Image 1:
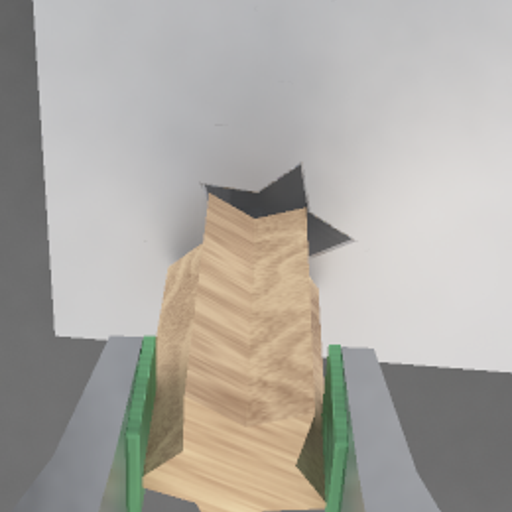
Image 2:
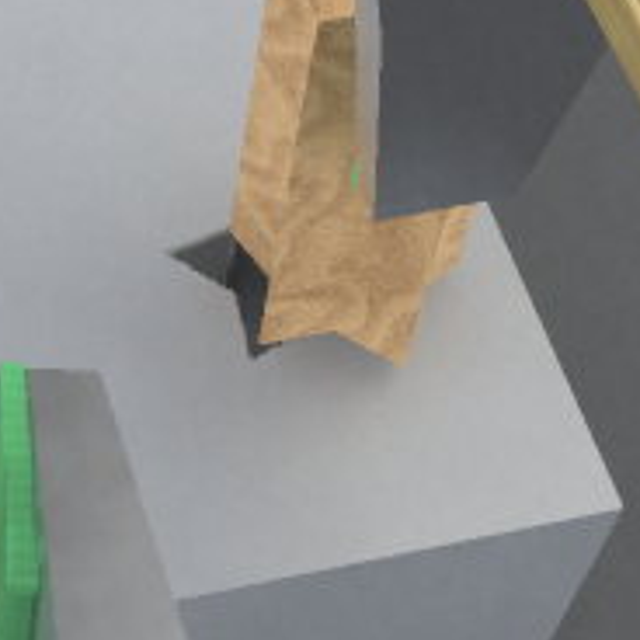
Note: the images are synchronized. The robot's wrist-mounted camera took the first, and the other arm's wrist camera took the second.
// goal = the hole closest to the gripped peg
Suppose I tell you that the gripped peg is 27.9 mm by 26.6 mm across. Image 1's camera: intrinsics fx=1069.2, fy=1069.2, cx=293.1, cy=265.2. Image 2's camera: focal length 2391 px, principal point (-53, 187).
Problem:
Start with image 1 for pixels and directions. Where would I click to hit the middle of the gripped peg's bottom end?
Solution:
(247, 257)
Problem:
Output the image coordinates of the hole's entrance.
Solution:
(269, 233)
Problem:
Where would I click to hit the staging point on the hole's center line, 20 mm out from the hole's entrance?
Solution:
(261, 295)
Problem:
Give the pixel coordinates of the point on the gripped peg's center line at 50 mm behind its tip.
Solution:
(238, 439)
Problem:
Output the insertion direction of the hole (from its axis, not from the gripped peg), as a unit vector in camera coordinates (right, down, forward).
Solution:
[0.04, -0.54, 0.84]
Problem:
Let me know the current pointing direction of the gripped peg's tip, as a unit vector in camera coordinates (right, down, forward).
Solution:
[-0.01, -0.52, 0.85]
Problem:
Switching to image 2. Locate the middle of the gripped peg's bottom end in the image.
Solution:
(339, 276)
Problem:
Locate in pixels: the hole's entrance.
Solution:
(291, 263)
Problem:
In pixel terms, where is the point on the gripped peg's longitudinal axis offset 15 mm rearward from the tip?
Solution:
(357, 200)
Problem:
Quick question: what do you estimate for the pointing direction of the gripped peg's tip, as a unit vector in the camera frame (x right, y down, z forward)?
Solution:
[0.00, 0.62, 0.78]
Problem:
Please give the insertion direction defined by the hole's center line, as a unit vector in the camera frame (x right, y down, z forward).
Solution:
[-0.03, 0.58, 0.81]
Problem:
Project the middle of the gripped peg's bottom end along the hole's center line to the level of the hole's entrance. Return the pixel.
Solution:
(338, 280)
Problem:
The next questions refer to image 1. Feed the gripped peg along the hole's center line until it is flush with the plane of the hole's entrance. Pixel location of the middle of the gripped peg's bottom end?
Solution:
(248, 254)
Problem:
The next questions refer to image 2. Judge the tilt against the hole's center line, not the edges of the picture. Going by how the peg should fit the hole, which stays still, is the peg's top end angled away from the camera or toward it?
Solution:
The top end is angled 2.1 degrees away from the camera.
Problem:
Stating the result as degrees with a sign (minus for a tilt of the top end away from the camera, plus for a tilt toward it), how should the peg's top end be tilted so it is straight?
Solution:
+2.1°
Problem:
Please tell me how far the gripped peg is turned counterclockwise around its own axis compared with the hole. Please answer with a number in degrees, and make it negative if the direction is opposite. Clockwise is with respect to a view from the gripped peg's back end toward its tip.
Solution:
-24.2
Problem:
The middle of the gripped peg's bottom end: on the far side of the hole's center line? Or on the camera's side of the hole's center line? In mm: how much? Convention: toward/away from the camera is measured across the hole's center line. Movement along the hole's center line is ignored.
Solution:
camera's side, 0.6 mm
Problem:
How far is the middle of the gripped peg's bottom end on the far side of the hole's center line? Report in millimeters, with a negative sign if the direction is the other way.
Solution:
-0.6
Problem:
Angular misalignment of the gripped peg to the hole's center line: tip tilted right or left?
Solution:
right
